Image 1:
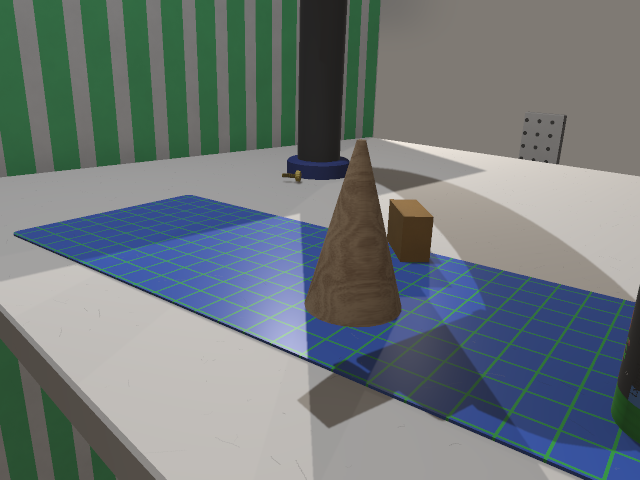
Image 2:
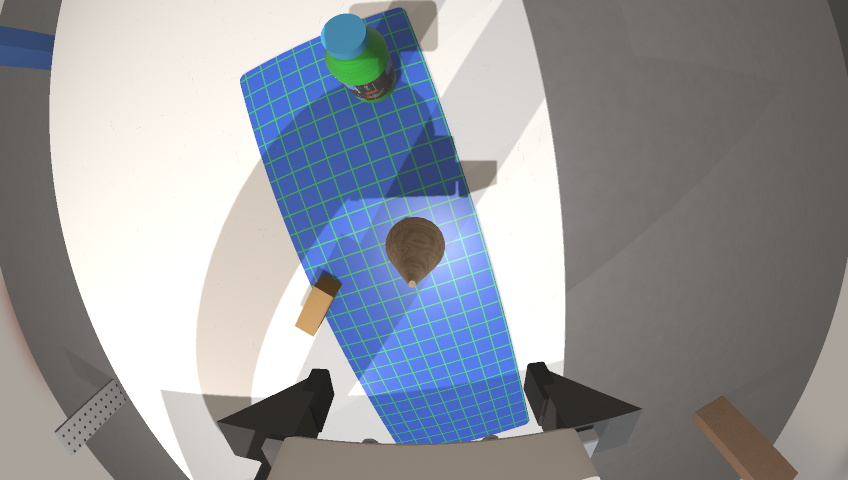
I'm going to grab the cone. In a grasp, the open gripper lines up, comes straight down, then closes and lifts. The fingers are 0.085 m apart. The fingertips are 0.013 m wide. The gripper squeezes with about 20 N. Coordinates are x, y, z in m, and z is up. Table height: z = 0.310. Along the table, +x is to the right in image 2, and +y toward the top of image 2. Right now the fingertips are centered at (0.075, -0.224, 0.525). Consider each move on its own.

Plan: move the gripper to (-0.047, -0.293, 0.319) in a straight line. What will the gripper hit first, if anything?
Nothing

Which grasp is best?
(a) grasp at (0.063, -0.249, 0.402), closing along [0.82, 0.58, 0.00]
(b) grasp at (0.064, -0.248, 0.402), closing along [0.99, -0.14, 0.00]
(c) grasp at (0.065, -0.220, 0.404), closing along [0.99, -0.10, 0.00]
(c)

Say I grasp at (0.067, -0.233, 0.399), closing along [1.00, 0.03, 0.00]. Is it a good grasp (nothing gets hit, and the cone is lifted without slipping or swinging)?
No.

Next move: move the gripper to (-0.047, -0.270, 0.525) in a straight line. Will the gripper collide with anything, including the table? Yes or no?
No

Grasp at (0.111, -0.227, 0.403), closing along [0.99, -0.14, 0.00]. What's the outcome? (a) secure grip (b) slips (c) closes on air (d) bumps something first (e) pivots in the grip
d

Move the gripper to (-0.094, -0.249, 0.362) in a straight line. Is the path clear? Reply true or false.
true

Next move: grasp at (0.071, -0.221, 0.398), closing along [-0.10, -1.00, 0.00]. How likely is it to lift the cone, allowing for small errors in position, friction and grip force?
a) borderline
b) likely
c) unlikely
b
